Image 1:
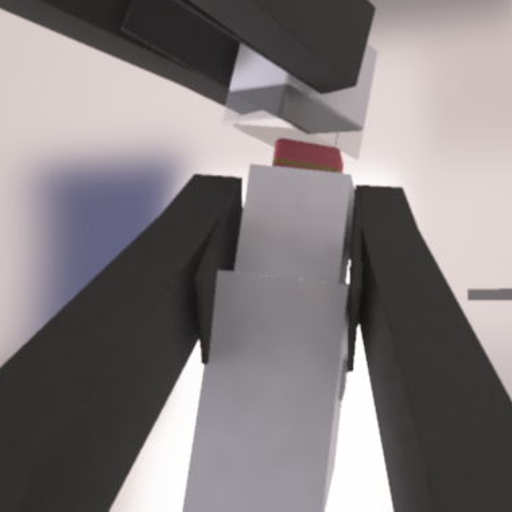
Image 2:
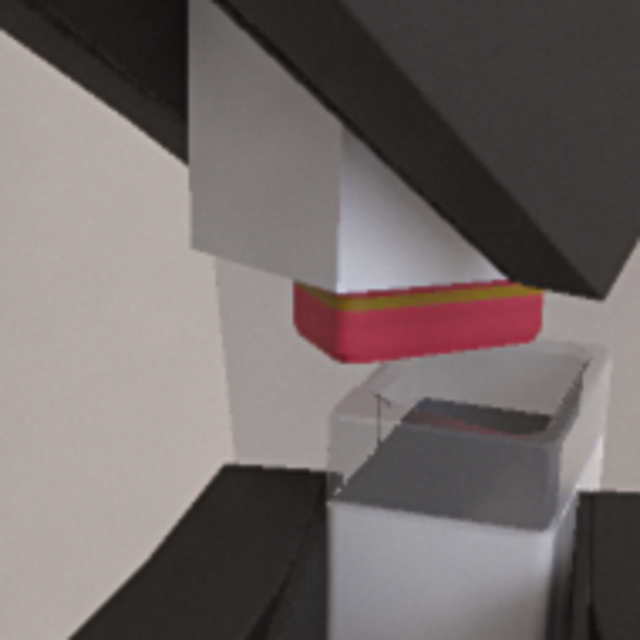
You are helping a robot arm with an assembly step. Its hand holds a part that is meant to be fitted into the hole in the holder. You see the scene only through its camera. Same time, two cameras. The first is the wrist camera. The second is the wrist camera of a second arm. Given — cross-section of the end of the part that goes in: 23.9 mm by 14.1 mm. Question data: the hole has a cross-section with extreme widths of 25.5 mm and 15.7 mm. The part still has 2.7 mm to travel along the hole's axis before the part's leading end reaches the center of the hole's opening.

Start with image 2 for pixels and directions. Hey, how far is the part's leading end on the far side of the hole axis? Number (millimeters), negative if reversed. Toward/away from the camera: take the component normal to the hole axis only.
+1.5
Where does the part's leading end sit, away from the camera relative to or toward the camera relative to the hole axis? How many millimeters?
away, 1.5 mm
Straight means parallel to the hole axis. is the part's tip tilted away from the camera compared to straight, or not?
no
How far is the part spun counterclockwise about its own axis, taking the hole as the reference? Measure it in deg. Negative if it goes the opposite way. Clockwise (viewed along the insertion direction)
-34
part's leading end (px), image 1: (312, 152)
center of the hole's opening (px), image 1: (292, 143)
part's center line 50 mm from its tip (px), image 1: (284, 372)
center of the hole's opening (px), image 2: (482, 376)
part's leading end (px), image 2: (402, 337)
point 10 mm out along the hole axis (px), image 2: (488, 269)
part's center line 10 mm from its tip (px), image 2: (407, 227)
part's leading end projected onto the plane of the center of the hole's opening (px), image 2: (401, 366)
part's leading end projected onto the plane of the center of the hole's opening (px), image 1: (315, 141)
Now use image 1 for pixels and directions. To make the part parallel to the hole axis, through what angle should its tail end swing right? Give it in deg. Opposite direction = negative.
-4
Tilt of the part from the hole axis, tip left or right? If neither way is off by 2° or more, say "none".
left
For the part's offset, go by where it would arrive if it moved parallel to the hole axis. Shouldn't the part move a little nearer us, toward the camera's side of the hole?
No
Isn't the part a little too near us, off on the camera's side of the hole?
Yes
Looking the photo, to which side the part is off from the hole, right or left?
Right
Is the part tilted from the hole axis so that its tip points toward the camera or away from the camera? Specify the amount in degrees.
toward, 3°
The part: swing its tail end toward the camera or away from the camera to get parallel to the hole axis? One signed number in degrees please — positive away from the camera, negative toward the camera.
-3
